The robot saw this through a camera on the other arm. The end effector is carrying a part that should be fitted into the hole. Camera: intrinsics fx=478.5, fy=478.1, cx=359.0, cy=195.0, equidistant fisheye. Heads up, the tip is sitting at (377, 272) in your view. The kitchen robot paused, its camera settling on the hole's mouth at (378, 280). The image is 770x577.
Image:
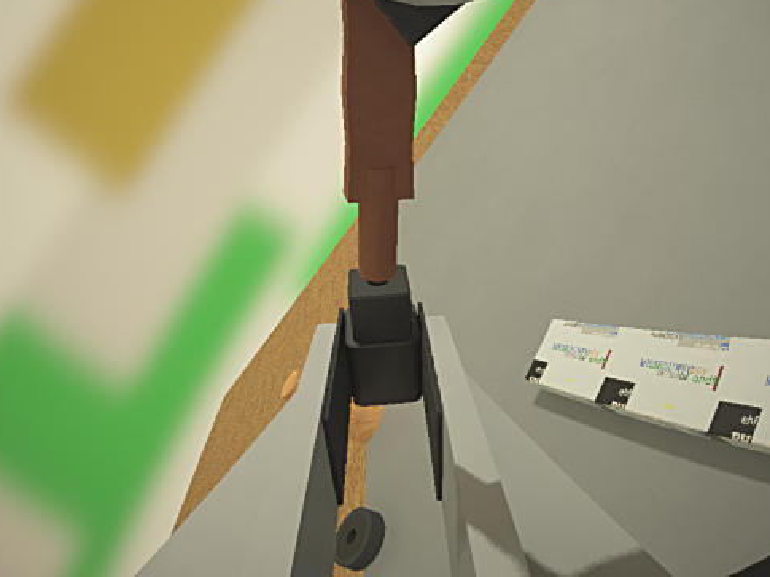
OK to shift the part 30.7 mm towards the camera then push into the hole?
Not yet. That move goes the wrong way. Tilt the part's rear end 4 degrees left, pivoting on its tip. Roll it 9 degrees clockwise, as seen from its rear end. Move the part 30.7 mm away from the camera. Then push it straight in.
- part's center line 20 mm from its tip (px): (378, 61)
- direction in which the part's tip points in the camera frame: [0.01, 0.94, 0.35]
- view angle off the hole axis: 59 degrees
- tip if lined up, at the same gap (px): (369, 174)
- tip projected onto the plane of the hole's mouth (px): (388, 409)
